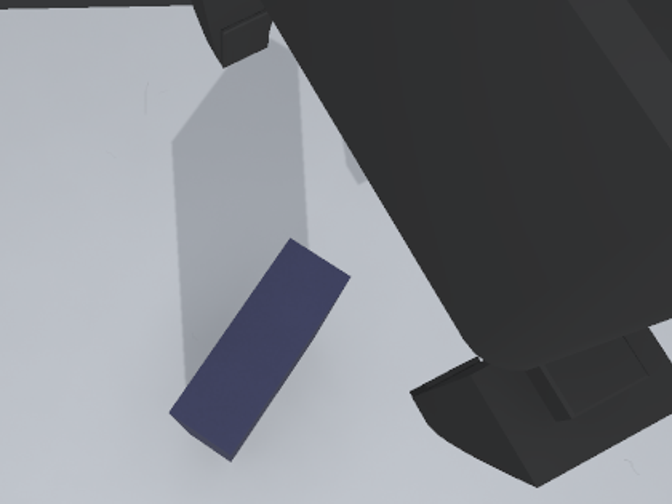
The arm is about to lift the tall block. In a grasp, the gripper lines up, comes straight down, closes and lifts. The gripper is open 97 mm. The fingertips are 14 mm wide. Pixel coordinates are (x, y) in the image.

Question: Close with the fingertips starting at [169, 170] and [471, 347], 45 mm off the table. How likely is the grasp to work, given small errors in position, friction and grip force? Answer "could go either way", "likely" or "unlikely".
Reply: could go either way
